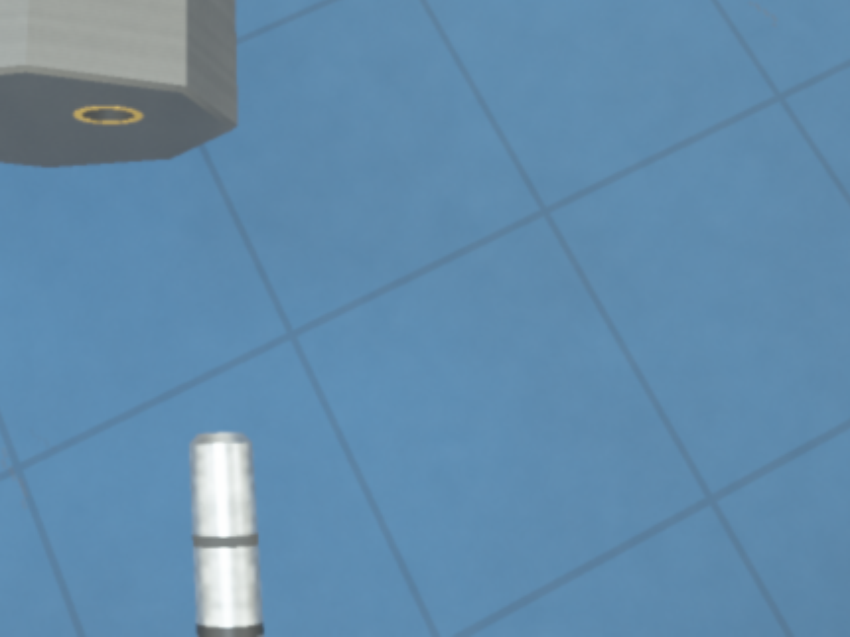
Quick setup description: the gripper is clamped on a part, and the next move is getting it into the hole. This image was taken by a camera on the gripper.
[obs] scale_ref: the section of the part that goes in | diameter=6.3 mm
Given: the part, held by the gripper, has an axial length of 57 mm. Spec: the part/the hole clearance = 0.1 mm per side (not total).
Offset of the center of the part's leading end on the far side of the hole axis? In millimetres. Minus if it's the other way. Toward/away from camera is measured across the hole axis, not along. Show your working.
Tip at (220, 433), hole at (108, 115)
Gap along the axis ≈ 36.2 mm
Pushed straight in, it lands at (215, 80)
Its miss has a component of 35.9 px towards the camera
Scale that way ≈ 2.23 px/mm
Offset = 35.9 / 2.23 = 16.1 mm
Answer: -16.1

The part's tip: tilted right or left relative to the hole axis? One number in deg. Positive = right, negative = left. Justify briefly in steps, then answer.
Tip at (220, 433)
10 mm back along its center line: (225, 545)
If it were straight, that would be at (221, 545)
The difference has a component of 4.6 px right
At about 10.34 px/mm, that's 4.6 / 10.34 = 0.4 mm
Its back end leans asin(0.4 / 10) = 2° that way, so its tip points left
Answer: -2

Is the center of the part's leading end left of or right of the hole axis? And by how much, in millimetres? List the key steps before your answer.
Tip at (220, 433), hole at (108, 115)
Gap along the axis ≈ 36.2 mm
Pushed straight in, it lands at (215, 80)
Its miss has a component of 107.2 px right
Scale that way ≈ 8.52 px/mm
Offset = 107.2 / 8.52 = 12.6 mm
Answer: Right, 12.6 mm

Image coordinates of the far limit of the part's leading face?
(219, 432)

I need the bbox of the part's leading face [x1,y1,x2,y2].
[198, 432, 242, 433]

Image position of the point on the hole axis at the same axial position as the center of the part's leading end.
(100, 434)

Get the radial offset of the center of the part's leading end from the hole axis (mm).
20.4 mm
